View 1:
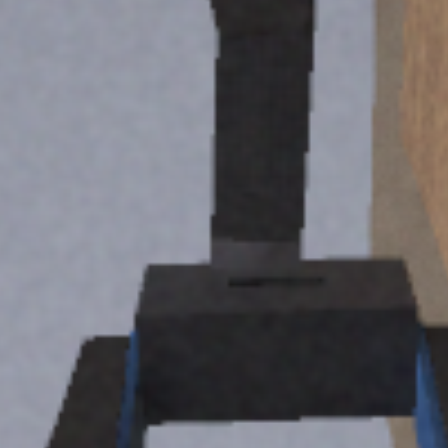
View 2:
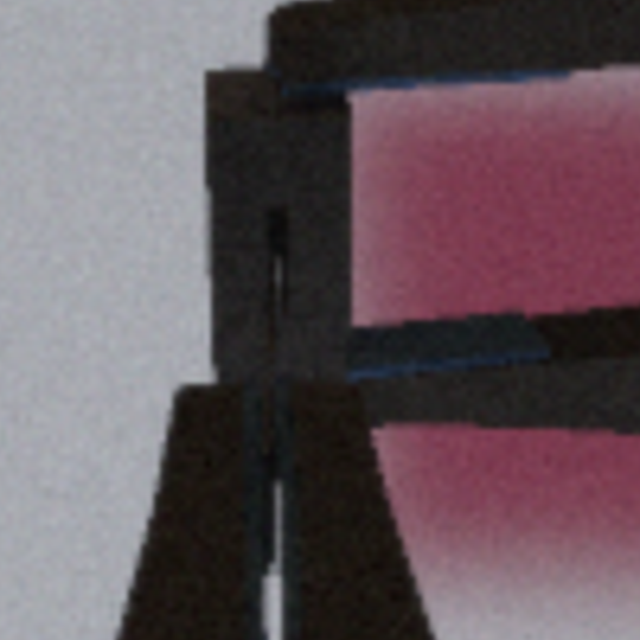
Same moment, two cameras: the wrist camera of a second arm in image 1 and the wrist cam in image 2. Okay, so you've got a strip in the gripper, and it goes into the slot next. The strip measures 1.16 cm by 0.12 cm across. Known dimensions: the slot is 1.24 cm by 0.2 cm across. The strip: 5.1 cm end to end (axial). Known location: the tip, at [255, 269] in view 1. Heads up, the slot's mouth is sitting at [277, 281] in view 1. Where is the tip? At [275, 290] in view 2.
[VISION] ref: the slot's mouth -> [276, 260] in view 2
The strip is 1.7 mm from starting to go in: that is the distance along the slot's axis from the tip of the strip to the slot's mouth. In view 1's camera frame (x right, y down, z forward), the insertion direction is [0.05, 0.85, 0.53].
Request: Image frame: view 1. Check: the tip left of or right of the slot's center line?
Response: left

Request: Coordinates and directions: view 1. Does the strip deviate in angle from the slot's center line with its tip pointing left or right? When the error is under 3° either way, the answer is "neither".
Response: left

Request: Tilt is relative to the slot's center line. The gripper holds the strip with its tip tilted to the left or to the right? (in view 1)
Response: The tip is tilted to the left.
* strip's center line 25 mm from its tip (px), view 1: [263, 78]
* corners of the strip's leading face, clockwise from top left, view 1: [210, 266], [300, 269], [300, 272], [210, 269]
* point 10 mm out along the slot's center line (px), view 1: [275, 208]
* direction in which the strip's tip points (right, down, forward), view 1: [-0.03, 0.86, 0.50]
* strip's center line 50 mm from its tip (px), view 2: [267, 513]
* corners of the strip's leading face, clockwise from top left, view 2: [268, 241], [279, 241], [282, 338], [271, 338]
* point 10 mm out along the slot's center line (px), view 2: [278, 301]
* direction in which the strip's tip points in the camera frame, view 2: [0.06, -0.53, 0.85]
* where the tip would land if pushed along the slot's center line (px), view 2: [275, 283]
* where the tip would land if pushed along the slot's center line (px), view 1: [256, 281]
